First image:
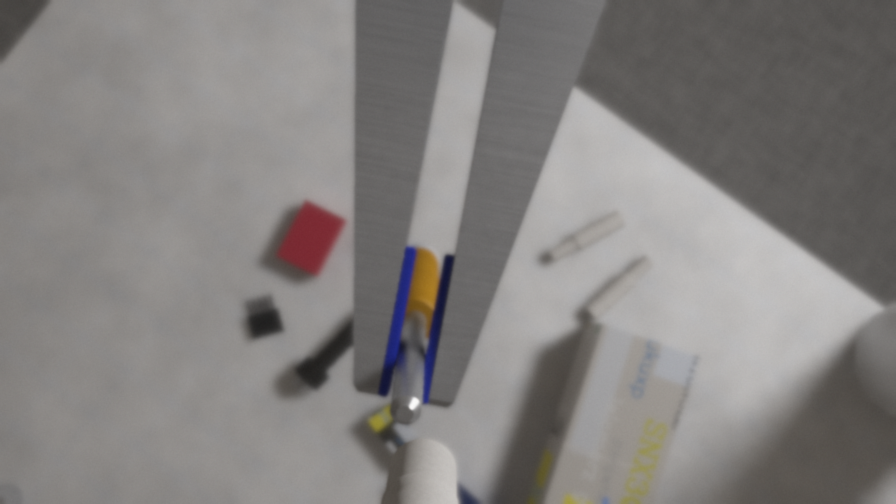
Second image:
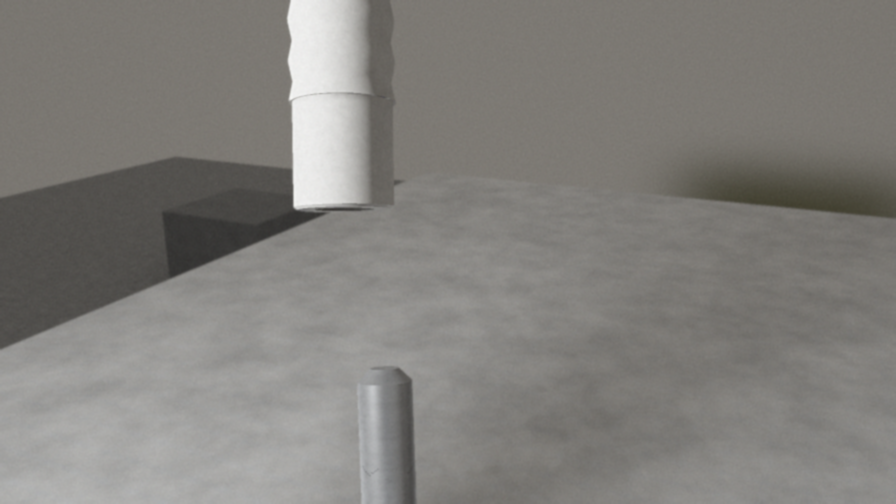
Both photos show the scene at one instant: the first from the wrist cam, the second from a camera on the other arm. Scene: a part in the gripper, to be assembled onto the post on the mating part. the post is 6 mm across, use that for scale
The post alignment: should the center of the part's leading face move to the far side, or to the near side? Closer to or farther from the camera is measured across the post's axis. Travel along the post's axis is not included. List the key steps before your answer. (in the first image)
The first image: leading end at (422, 468), post at (405, 413)
The second image: leading end at (344, 209), post at (384, 368)
Let g be the gap along the axis, d the offset away from the first image's camera, and s the offset to the right in the first image
s ≈ 3.7 mm
In the first image it looks 8.2 mm out along the axis: 0.44 g + 0.9 d - 0.03 s = 8.2
In the second image it looks 17.3 mm out along the axis: 0.99 g + 0.13 d = 17.3
Solving: g = 17.4 mm, d = 0.7 mm
Answer: Near side
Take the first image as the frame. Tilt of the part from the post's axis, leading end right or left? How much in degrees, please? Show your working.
Leading end at (422, 468)
10 mm back along its center line: (420, 502)
If it were straight, that would be at (421, 503)
The difference has a component of 1.3 px left
At about 6.81 px/mm, that's 1.3 / 6.81 = 0.2 mm
Its back end leans asin(0.2 / 10) = 1° that way, so its leading end points right
Answer: Right, 1 degree
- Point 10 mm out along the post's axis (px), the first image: (402, 440)
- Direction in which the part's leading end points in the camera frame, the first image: [0.01, -0.24, 0.97]
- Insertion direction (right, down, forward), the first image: [-0.01, -0.25, 0.97]
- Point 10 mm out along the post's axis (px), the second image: (381, 275)
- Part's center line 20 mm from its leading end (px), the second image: (341, 26)
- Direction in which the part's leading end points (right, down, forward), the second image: [0.02, 1.00, 0.00]
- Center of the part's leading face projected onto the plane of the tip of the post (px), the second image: (350, 368)
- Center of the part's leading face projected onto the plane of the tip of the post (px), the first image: (425, 419)
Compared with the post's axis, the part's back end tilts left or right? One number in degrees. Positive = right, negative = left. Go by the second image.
1
